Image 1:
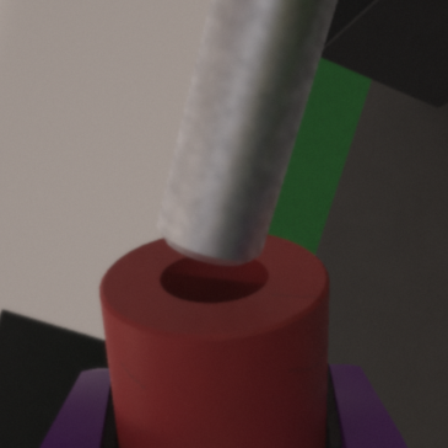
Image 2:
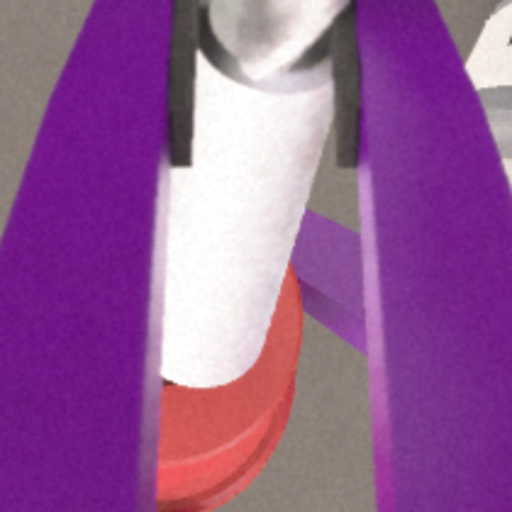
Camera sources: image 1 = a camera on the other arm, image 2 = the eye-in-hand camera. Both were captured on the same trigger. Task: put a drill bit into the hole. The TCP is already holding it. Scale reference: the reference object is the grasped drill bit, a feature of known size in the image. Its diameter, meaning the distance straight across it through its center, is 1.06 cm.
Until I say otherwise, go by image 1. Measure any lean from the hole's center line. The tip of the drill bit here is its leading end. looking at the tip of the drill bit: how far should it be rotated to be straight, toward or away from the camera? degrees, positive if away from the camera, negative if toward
+5°
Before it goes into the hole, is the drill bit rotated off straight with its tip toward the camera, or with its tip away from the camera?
It's rotated with its tip toward the camera.
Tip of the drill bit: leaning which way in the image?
Left
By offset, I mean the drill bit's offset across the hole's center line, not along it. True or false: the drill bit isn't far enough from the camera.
True
